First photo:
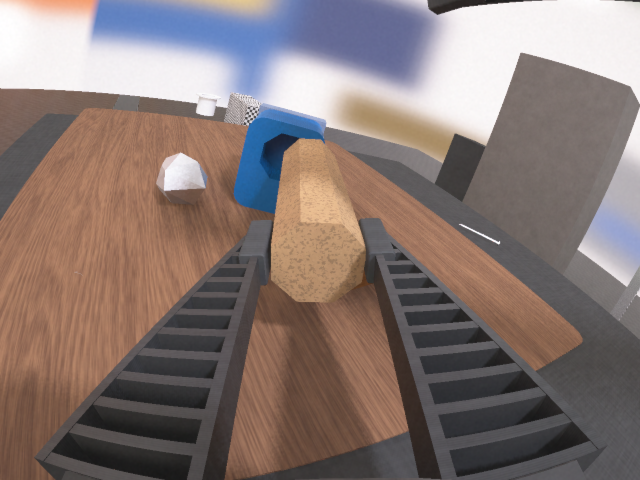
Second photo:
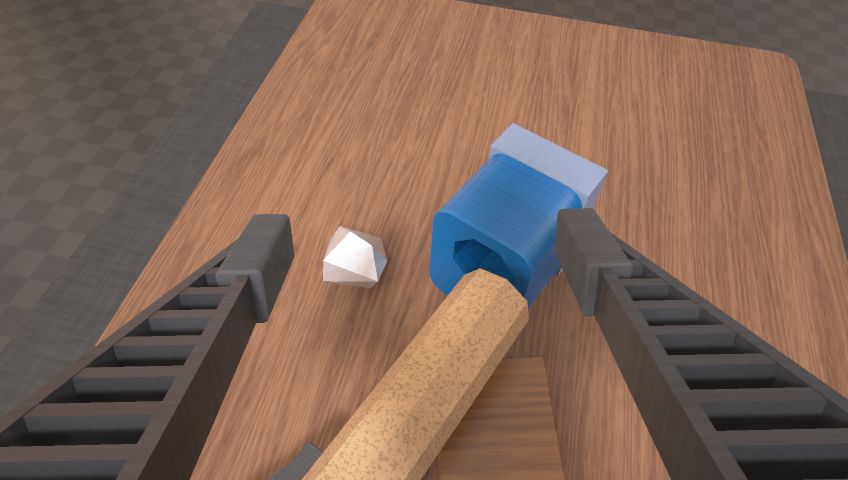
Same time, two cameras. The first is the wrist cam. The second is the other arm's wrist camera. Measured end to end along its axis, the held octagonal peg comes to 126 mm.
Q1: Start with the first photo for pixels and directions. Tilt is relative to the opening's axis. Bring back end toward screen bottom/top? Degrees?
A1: Toward screen top, 2°
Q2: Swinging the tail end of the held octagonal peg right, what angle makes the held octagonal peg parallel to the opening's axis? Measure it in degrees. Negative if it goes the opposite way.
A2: -1
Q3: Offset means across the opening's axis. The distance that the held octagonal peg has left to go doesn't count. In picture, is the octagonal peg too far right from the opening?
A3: Yes
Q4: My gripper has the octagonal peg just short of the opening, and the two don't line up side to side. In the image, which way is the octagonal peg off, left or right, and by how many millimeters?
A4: Right, 16.6 mm
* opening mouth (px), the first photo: (285, 158)
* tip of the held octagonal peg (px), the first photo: (308, 163)
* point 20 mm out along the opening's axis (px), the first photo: (283, 166)
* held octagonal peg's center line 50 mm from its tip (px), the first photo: (311, 189)
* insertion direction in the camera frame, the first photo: [-0.03, -0.46, 0.89]
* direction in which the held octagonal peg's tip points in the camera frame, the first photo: [-0.05, -0.48, 0.87]
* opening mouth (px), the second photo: (482, 267)
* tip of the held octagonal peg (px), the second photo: (496, 297)
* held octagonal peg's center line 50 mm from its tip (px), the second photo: (436, 378)
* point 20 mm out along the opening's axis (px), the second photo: (459, 294)
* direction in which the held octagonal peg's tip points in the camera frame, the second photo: [0.57, -0.65, 0.50]
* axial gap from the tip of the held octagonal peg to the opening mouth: 13.3 mm
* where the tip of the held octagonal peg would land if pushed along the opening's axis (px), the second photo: (511, 278)
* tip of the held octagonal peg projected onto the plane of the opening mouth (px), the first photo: (308, 158)
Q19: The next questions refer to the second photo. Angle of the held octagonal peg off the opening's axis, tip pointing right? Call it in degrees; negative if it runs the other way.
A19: -2
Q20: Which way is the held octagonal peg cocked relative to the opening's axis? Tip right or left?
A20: left
